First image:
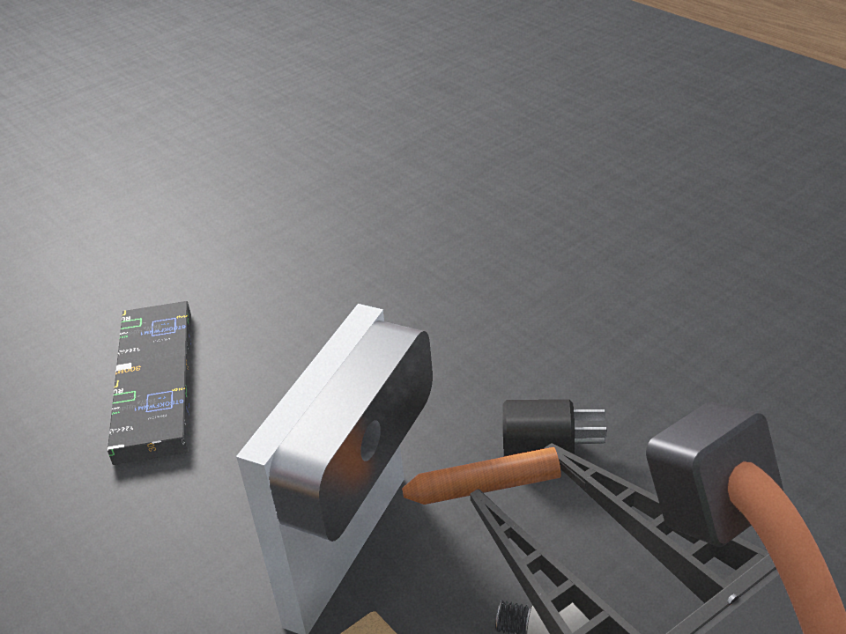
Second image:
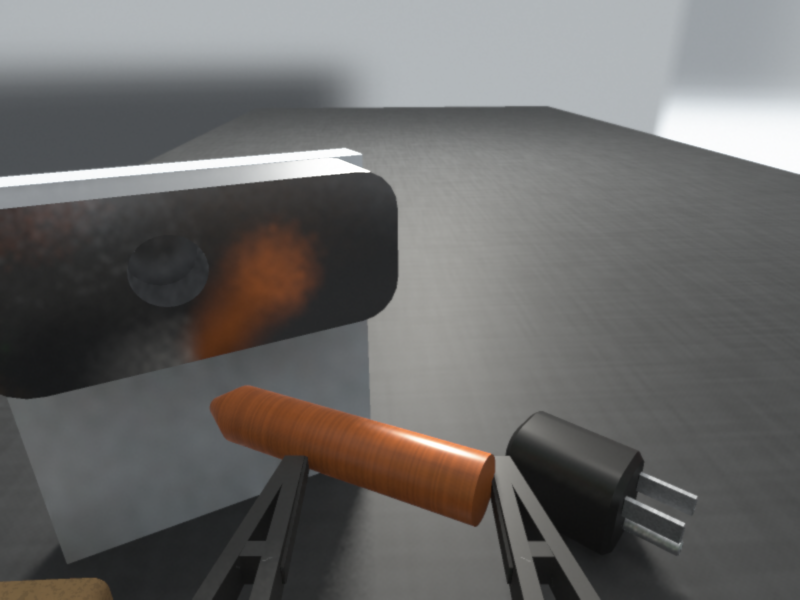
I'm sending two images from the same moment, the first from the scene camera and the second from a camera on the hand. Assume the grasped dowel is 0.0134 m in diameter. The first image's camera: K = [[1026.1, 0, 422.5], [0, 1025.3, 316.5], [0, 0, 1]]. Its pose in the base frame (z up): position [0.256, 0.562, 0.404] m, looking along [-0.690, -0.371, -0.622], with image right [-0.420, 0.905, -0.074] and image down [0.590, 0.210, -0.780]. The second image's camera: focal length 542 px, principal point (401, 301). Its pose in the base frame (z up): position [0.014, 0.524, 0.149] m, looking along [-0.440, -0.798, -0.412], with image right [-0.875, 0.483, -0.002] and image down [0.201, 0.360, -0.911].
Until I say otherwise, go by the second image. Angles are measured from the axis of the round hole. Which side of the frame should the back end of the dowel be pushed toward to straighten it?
Left

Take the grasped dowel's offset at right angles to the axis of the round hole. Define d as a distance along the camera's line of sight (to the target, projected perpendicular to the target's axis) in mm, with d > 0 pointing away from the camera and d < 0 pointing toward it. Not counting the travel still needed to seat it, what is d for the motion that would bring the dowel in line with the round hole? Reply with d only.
-32.0

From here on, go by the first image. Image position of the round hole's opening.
(370, 440)

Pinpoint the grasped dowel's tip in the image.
(402, 492)

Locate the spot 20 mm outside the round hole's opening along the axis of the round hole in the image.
(414, 453)

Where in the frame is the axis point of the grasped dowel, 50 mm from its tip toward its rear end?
(517, 470)

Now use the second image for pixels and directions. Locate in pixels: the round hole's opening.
(169, 271)

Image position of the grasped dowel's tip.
(216, 405)

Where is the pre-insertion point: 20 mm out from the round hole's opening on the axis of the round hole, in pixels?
(183, 303)

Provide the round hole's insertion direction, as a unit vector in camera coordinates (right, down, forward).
[-0.48, -0.36, 0.80]

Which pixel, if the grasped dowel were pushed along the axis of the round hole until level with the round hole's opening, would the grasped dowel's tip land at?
(207, 385)

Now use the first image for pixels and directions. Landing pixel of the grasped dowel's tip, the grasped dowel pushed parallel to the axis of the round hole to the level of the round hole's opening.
(382, 486)
